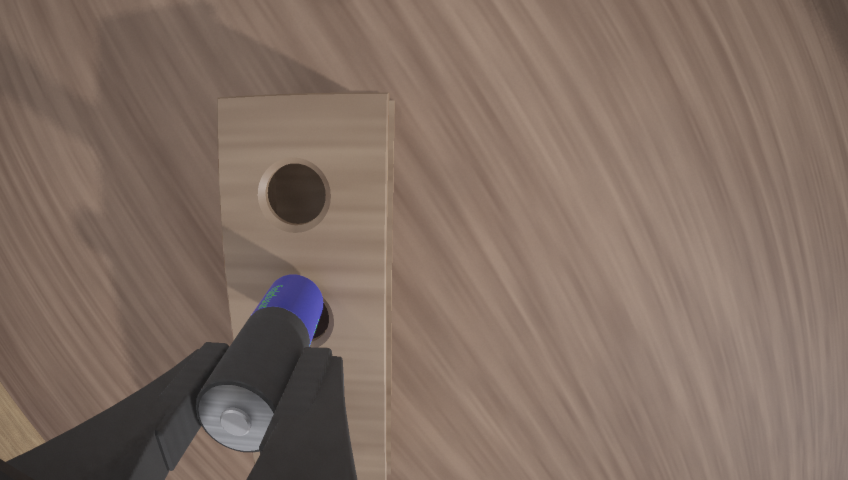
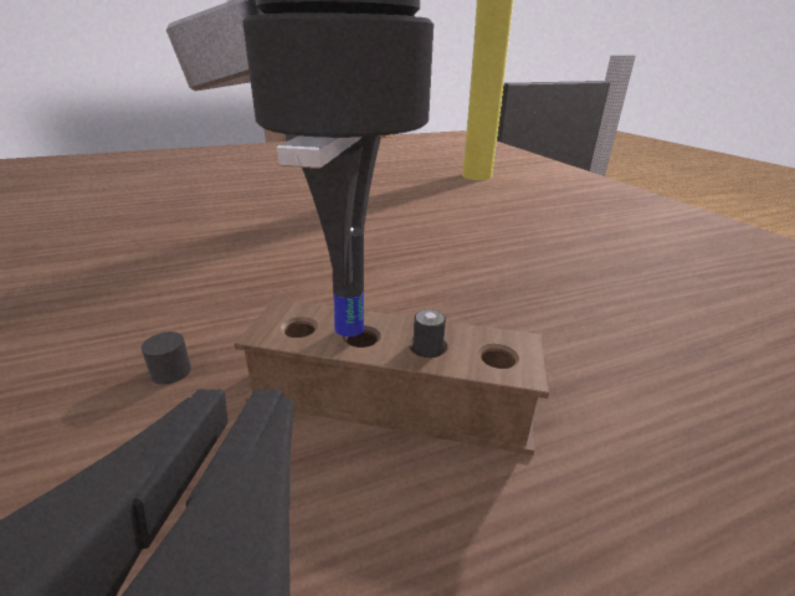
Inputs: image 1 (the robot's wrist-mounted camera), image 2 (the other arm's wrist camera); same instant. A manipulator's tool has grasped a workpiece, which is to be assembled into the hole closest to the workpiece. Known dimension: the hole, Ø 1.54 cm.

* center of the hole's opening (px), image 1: (299, 319)
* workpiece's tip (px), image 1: (295, 300)
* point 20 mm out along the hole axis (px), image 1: (279, 355)
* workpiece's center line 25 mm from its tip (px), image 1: (272, 346)
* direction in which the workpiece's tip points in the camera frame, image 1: [-0.05, -0.26, 0.97]
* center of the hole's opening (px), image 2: (361, 336)
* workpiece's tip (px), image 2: (349, 329)
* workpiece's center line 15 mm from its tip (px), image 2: (348, 302)
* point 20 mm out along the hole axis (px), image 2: (361, 300)
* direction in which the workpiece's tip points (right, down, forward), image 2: [-0.02, 0.89, 0.45]
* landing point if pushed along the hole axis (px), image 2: (349, 334)
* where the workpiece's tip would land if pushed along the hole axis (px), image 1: (298, 296)
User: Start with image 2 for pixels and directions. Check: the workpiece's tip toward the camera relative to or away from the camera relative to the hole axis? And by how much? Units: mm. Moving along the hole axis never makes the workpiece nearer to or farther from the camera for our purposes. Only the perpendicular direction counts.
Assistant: away, 2.0 mm
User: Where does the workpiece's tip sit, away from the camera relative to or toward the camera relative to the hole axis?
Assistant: away
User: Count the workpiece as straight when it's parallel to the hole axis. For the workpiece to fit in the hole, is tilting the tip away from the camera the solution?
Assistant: Yes
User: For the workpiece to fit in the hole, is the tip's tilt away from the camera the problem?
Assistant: No
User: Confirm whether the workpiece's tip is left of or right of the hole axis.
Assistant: left
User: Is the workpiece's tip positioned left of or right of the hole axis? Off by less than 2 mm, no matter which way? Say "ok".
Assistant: left
